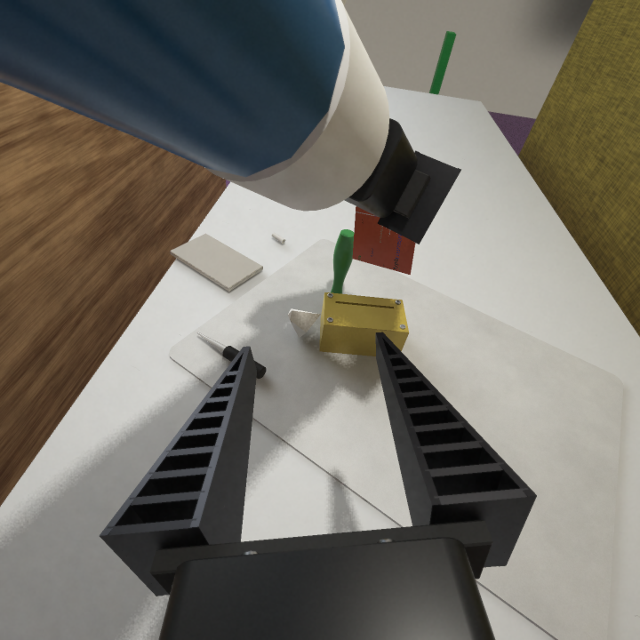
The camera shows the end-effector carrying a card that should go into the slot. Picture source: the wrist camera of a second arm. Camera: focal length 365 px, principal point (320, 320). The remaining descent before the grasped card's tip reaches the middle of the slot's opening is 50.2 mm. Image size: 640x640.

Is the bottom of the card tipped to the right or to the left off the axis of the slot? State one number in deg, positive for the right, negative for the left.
8
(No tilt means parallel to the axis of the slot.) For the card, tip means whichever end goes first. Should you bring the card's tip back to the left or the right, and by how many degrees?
The left, 8°
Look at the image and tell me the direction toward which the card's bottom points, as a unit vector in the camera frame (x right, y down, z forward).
[-0.01, 0.84, 0.54]
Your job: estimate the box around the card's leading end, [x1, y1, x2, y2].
[353, 258, 408, 274]
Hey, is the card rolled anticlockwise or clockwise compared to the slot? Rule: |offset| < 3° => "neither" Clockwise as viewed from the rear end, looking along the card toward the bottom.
Clockwise
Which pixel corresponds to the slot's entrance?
(365, 304)
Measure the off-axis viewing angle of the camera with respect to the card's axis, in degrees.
66
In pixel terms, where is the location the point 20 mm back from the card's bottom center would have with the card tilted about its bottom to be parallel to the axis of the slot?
(385, 246)
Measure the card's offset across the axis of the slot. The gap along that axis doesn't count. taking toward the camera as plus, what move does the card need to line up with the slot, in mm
-5 mm
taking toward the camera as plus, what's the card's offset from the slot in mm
+5 mm
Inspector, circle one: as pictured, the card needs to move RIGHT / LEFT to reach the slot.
Left
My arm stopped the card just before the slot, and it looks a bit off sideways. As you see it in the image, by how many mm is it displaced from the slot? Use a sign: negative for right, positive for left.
-4 mm
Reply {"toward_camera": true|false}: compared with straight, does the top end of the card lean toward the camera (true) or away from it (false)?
{"toward_camera": false}
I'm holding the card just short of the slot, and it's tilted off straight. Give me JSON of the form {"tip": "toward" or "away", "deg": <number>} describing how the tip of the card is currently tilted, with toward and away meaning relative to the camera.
{"tip": "toward", "deg": 11}
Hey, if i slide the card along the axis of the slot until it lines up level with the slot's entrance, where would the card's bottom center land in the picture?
(368, 309)
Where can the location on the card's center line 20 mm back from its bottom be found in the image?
(382, 243)
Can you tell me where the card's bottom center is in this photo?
(380, 266)
